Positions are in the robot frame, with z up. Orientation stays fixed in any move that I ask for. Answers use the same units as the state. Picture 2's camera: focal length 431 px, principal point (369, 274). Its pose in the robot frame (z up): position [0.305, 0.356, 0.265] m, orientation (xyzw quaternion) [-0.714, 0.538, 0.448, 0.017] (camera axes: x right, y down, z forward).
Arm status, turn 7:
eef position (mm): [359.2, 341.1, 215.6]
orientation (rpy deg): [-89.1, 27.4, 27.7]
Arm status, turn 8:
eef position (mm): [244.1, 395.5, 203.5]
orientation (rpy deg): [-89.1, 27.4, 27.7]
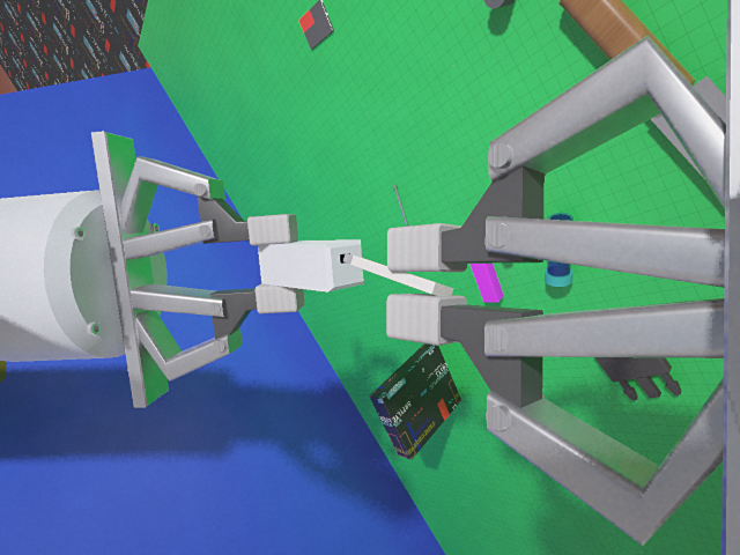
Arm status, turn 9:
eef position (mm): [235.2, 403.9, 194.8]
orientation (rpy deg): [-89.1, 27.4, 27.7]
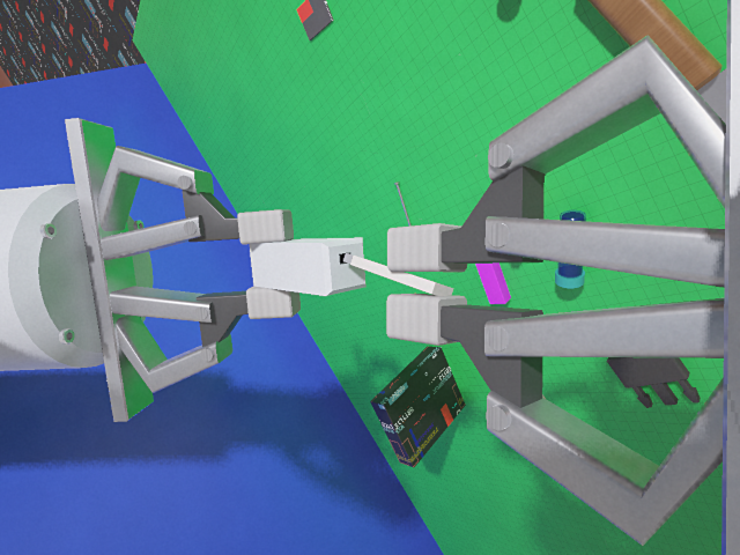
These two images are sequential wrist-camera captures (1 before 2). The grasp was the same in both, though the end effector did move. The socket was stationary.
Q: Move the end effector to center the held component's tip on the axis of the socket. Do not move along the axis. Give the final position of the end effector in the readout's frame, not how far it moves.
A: [235.2, 403.9, 194.8]
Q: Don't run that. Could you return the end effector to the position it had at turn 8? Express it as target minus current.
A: [8.9, -8.4, 8.7]
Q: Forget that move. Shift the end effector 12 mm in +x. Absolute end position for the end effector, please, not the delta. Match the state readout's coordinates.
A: [247.2, 403.9, 194.8]
